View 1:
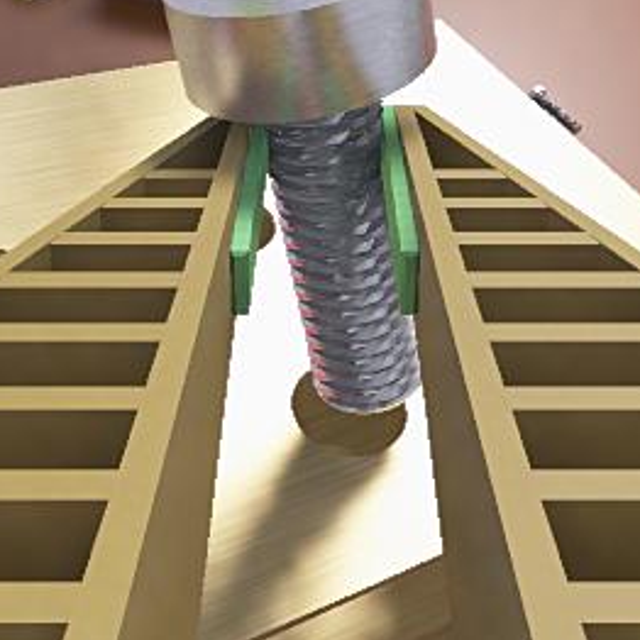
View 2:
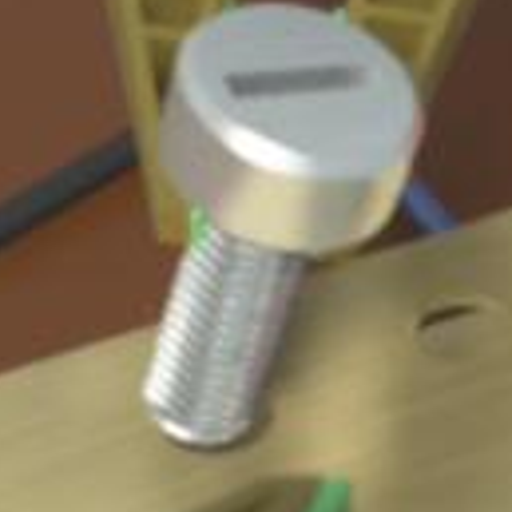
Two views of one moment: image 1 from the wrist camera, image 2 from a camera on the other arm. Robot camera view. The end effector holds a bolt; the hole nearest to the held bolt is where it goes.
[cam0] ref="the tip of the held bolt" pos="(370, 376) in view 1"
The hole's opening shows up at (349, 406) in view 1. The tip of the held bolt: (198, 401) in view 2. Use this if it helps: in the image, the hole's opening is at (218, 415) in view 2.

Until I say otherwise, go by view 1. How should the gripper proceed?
Swing the bolt's upper end 19° to the right and 4° toward the viewer, pivoting on its bottom. Shift the bolt 1.9 mm to the left and 2.3 mm toward the viewer. Then guide it straight in.
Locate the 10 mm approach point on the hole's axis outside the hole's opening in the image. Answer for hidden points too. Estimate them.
(361, 355)
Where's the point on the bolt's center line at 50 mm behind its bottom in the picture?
(306, 43)
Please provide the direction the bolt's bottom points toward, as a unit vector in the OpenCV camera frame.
[0.17, 0.90, 0.41]
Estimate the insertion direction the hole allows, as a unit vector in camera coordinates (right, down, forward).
[-0.14, 0.84, 0.52]
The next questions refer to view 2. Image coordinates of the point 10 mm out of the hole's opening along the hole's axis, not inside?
(212, 362)
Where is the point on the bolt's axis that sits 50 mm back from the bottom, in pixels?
(283, 148)
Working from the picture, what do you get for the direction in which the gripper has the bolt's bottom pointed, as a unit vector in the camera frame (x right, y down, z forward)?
[-0.37, 0.63, 0.69]
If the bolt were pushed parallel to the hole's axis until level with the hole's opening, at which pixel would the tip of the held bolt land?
(200, 424)
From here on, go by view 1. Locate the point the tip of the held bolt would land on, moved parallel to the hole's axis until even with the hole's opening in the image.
(365, 397)
